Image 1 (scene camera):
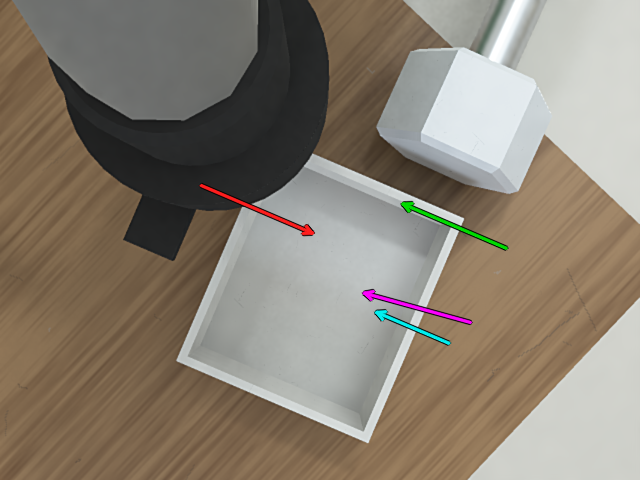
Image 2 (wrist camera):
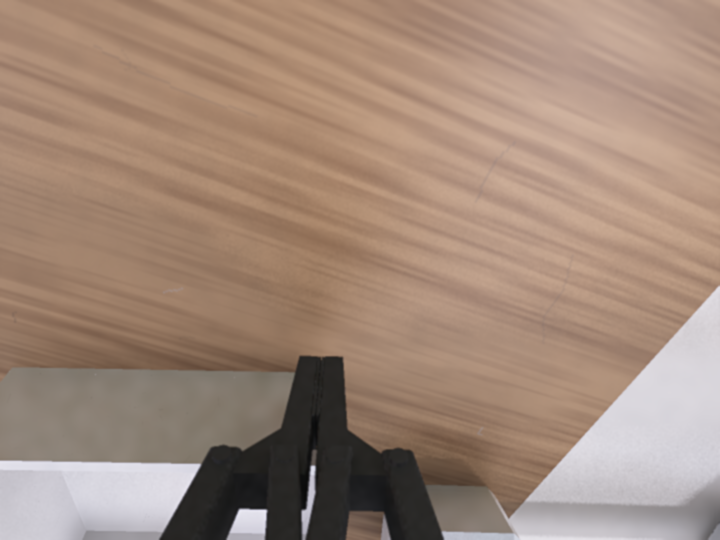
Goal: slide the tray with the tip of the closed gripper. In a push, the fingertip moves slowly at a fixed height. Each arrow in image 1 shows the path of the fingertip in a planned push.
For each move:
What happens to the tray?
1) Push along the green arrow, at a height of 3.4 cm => It slides, and turns counterclockwise by about 20° (seen from above).
